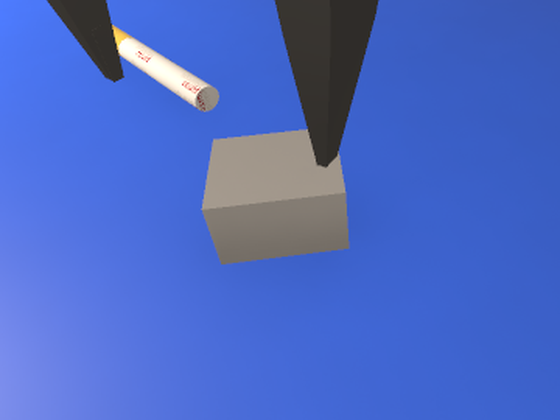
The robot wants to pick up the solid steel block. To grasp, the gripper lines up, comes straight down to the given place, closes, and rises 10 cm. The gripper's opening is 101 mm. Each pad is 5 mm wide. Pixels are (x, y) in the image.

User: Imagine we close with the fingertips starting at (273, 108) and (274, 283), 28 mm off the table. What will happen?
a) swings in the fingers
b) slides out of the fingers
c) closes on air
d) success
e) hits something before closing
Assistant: d
